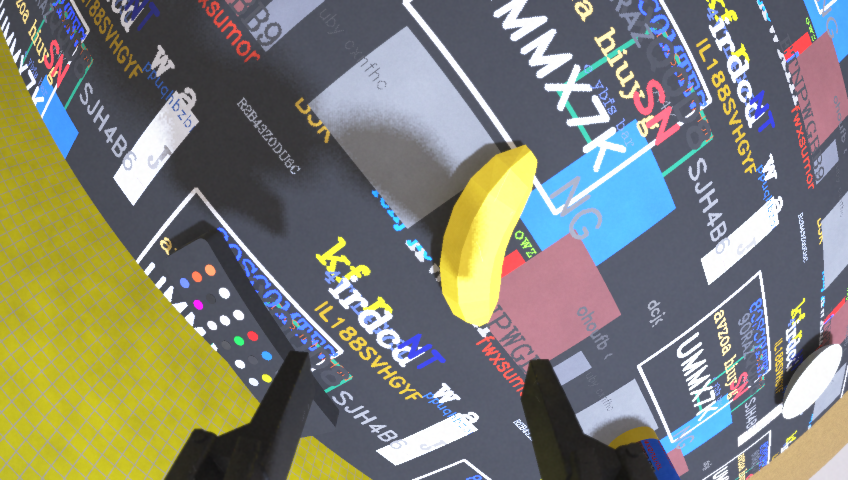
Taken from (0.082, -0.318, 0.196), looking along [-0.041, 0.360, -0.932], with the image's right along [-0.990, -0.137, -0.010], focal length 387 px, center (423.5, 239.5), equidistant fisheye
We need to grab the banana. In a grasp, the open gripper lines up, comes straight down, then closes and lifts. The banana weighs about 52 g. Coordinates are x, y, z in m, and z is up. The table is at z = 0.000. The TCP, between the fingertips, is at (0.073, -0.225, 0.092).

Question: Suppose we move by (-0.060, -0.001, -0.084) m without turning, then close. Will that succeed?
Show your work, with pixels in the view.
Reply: Open fingertips: (459, 285) and (589, 287)
Their height above the table: 0.008 m
Way in: a finger hits the banana at (457, 286).
Answer: No.
